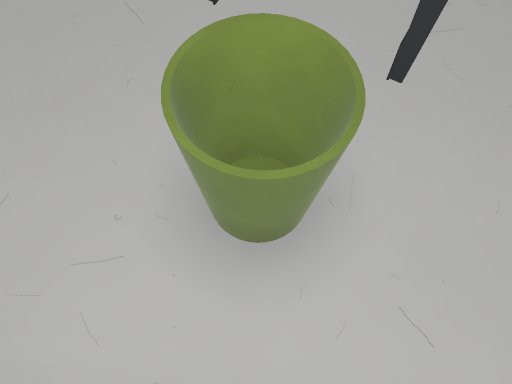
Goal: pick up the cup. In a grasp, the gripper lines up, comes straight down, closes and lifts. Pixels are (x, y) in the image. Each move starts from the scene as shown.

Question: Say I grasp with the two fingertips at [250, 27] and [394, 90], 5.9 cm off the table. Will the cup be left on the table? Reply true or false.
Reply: true

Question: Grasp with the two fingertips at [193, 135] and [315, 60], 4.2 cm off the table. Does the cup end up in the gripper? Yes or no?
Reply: No
